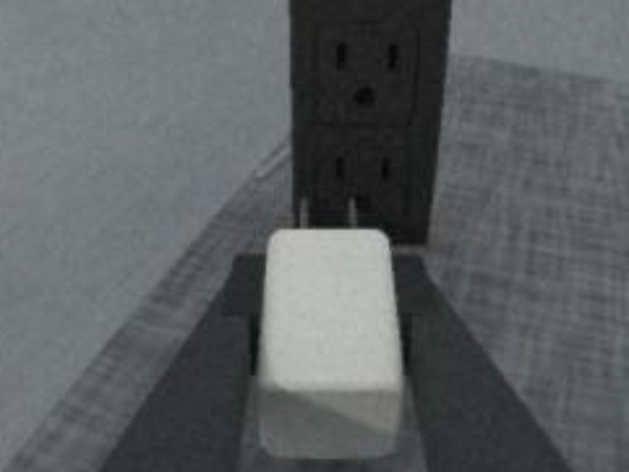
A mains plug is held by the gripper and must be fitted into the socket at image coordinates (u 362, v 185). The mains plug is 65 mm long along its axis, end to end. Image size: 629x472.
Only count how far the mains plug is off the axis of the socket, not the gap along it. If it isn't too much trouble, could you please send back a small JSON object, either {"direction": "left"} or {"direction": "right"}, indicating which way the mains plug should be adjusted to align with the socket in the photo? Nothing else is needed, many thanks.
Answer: {"direction": "right"}

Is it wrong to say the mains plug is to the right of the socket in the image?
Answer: Yes

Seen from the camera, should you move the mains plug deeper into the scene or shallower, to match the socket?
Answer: Shallower

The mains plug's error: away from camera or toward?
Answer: Away from the camera.

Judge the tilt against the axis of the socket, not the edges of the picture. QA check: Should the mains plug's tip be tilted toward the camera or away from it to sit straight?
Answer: The tip should be tilted 5° away from the camera.

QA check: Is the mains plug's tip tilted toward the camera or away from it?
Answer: The tip is tilted 5° toward the camera.
